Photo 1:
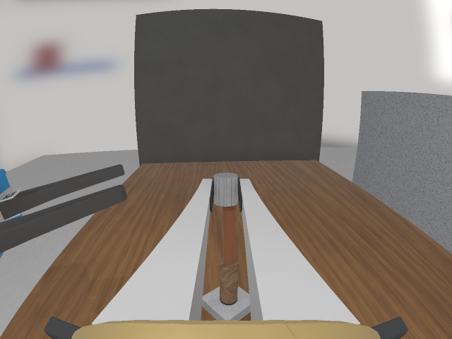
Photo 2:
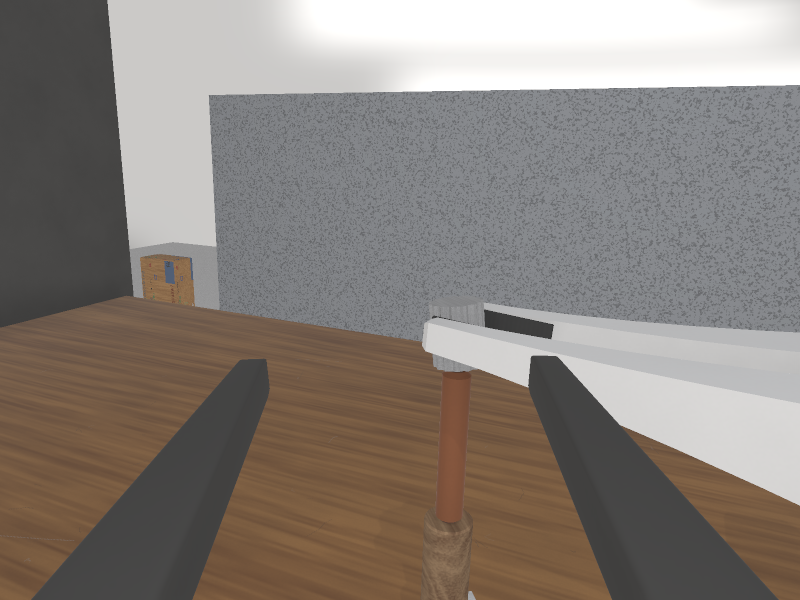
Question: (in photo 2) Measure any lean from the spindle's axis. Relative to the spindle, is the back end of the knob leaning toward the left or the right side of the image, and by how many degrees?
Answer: Toward the left side, 6.8 degrees
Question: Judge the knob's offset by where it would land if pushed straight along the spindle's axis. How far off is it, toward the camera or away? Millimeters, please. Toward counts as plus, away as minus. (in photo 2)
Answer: +3 mm
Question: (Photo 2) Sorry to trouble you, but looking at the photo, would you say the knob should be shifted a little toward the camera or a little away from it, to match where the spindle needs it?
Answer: away
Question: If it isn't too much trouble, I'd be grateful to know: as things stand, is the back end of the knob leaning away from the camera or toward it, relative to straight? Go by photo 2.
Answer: Away
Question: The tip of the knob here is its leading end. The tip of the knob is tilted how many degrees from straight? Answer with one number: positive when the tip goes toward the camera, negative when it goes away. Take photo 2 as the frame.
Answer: +2.3°
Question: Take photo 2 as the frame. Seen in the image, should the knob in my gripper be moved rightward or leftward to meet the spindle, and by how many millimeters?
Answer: Leftward, 1 mm
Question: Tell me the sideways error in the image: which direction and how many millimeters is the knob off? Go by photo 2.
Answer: Right, 1 mm
